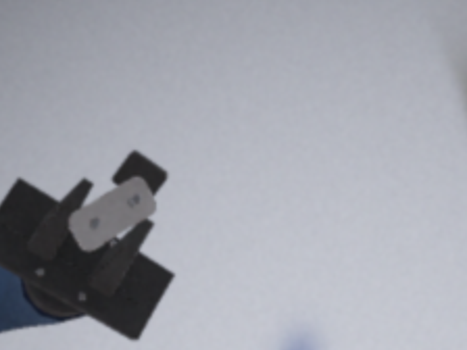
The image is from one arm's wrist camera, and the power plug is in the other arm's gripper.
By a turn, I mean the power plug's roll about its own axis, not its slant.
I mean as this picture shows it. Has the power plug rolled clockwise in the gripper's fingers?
yes
